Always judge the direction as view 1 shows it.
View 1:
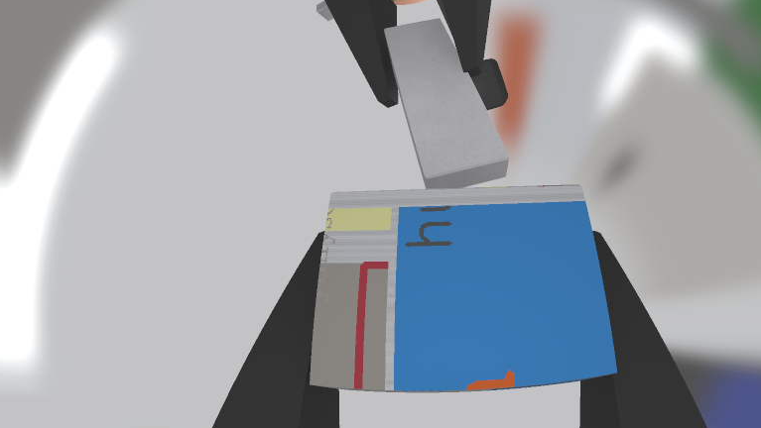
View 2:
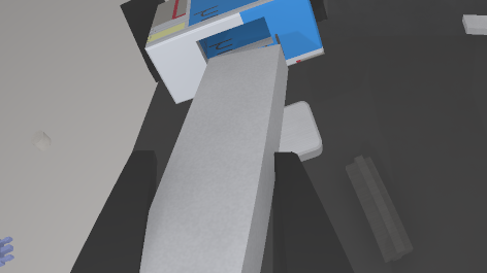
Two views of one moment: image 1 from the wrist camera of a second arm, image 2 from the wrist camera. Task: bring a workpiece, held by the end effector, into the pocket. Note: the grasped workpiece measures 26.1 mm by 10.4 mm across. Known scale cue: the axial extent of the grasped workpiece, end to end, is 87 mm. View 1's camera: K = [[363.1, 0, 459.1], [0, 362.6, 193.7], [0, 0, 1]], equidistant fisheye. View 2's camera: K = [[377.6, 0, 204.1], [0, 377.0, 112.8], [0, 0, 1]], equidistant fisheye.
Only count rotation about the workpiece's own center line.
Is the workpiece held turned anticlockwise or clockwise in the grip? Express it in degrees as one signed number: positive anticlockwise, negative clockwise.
-22
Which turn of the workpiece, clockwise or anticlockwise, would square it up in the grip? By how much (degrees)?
22° anticlockwise
